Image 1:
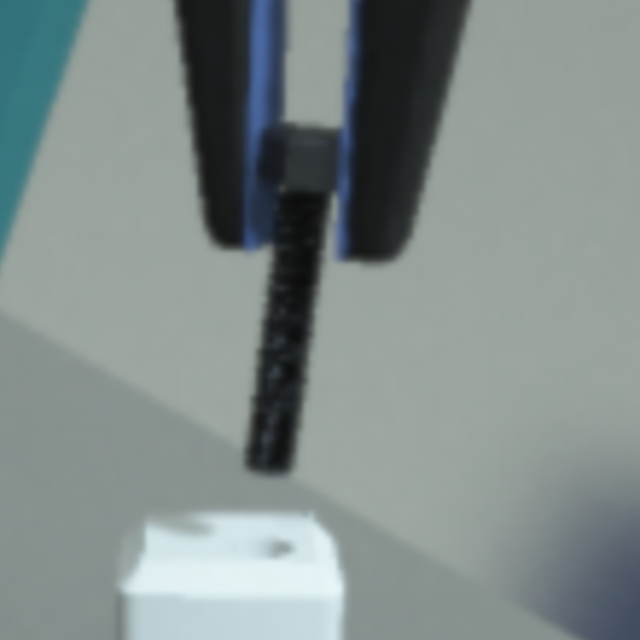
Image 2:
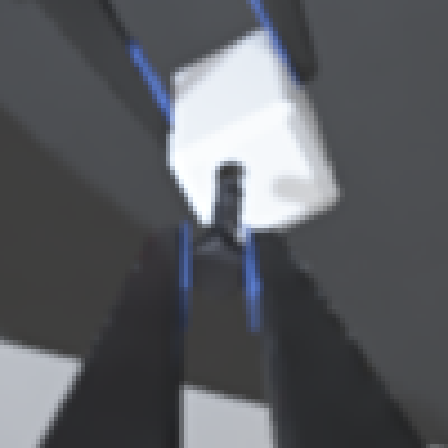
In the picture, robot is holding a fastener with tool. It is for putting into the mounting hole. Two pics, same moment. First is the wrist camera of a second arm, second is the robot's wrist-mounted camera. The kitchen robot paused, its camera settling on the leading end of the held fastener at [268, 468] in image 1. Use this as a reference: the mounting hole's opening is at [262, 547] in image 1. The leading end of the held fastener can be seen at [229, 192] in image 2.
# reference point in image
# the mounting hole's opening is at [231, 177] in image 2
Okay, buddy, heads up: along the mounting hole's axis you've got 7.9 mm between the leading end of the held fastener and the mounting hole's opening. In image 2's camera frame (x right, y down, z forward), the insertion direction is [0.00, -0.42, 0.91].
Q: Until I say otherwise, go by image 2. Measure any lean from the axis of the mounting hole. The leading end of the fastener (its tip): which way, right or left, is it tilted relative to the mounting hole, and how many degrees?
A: Right, 5°
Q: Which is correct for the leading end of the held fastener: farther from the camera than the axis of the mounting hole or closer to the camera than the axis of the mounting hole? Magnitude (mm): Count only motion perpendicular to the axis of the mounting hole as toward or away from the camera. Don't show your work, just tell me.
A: 0.6 mm closer
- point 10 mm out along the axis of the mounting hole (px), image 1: [266, 444]
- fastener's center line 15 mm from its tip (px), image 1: [290, 304]
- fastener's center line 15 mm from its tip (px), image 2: [223, 230]
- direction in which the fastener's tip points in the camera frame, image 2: [0.09, -0.41, 0.91]
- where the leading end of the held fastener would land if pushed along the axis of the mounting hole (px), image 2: [227, 174]
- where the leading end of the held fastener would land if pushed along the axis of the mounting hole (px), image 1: [265, 550]
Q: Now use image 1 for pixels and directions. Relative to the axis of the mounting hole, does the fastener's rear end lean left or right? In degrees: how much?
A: 5° right
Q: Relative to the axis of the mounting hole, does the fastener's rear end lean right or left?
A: right
